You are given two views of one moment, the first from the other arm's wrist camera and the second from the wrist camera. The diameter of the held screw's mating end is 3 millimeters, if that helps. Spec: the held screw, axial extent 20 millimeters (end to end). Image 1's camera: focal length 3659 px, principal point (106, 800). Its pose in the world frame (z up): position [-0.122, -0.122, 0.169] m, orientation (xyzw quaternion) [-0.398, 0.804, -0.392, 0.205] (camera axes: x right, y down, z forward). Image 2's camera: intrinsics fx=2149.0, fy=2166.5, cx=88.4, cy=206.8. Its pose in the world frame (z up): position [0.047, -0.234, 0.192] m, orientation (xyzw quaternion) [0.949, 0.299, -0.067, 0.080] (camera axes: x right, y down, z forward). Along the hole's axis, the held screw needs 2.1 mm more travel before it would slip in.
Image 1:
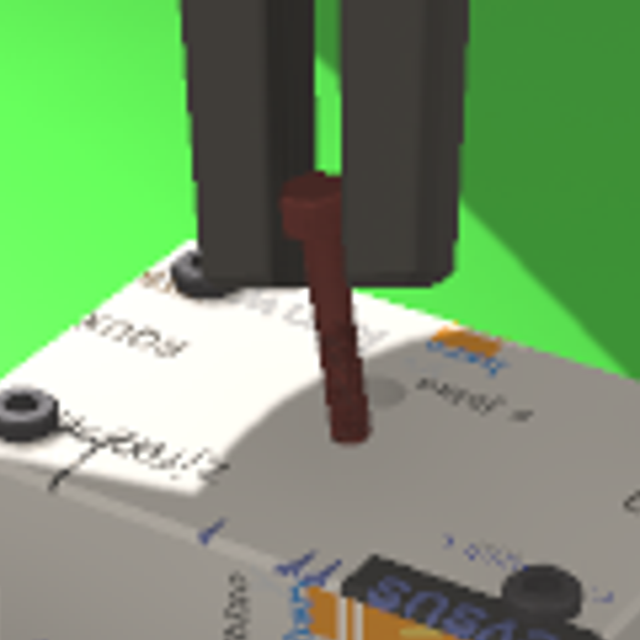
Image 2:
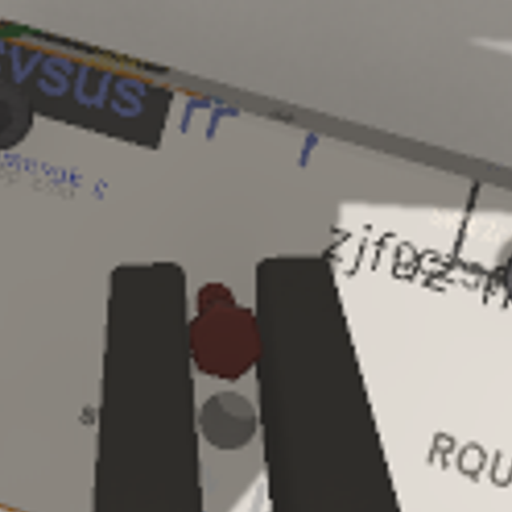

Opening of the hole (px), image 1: (375, 392)
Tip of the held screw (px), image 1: (352, 435)
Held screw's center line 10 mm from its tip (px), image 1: (333, 311)
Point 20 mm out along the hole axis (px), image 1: (383, 145)
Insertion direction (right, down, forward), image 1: [0.02, 0.79, 0.61]
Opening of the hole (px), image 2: (228, 420)
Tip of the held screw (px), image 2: (214, 301)
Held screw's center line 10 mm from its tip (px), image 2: (220, 321)
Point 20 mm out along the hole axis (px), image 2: (195, 482)
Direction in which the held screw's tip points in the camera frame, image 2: [0.02, -0.10, 0.99]
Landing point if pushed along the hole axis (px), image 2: (217, 297)
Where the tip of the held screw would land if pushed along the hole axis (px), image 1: (351, 460)
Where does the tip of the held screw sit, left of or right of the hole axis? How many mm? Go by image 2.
1 mm left
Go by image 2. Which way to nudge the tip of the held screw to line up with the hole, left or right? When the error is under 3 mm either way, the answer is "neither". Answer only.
neither
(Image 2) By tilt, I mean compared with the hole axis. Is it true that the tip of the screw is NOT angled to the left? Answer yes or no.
no
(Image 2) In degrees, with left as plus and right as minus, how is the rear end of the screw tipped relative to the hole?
-9°
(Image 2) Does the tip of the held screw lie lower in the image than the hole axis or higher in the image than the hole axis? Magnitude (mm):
10 mm higher
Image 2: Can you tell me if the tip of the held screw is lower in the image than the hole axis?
No
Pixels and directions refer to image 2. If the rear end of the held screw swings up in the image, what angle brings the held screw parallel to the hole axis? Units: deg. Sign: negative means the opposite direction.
-1
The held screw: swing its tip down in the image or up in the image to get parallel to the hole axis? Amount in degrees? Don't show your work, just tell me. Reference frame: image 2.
1° up
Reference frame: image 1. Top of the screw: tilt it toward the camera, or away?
Toward
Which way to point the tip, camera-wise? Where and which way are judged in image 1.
Away from the camera.
